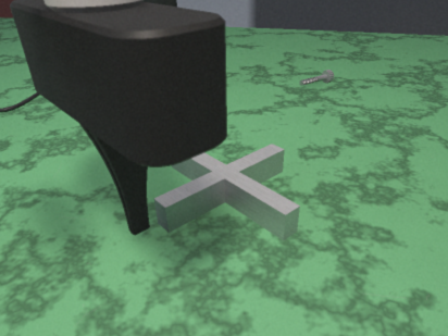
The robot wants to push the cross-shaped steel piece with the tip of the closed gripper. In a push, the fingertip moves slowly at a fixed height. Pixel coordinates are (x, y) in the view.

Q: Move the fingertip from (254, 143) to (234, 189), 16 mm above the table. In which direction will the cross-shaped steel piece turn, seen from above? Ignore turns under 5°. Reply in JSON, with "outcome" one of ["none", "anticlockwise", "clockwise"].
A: {"outcome": "clockwise"}

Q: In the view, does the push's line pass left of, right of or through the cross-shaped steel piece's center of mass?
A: Right of it
